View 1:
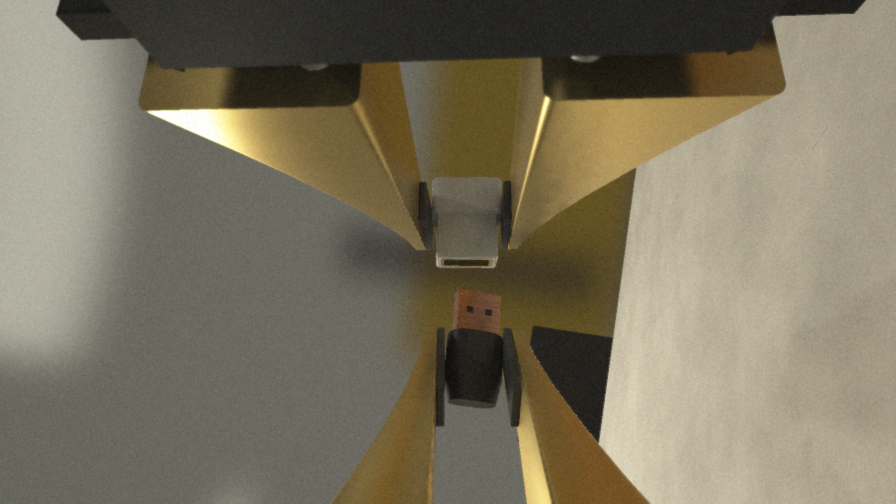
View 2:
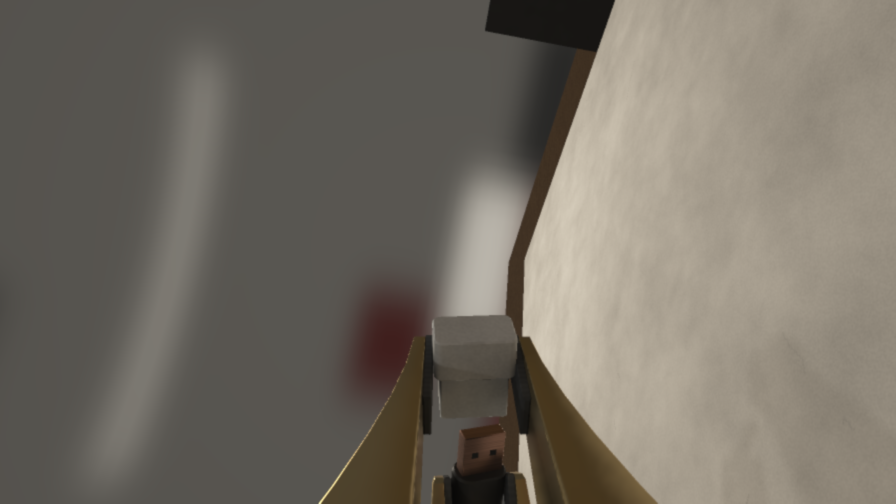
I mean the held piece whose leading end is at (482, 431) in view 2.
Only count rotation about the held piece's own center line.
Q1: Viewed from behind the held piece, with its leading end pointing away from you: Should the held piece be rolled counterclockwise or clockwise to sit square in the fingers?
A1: counterclockwise
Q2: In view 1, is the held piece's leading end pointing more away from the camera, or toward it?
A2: away
